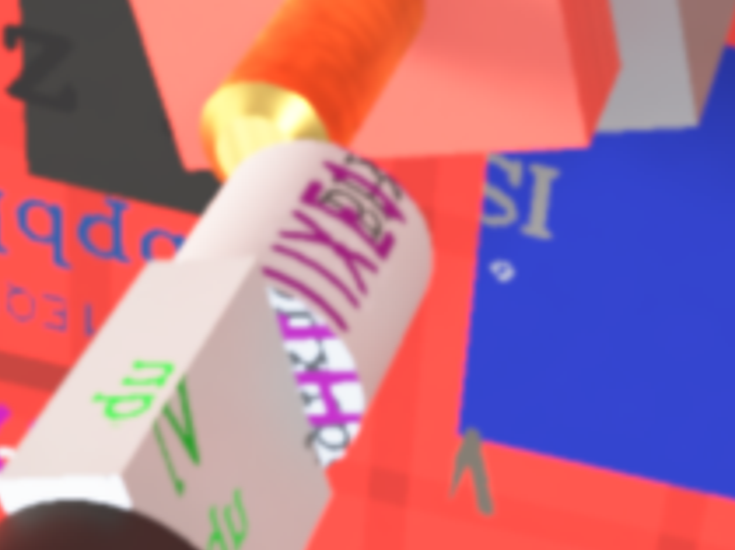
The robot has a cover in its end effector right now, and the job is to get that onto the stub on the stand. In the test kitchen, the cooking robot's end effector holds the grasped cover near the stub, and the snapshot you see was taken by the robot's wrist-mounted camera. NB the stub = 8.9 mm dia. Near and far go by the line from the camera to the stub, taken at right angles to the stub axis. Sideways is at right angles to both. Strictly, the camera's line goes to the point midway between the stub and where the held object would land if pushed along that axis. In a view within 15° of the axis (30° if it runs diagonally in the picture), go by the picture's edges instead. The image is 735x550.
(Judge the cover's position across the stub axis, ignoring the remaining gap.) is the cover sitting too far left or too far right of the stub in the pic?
too far right
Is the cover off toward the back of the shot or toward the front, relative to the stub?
Toward the front
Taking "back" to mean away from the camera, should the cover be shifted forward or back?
back
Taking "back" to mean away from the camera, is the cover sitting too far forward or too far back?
too far forward
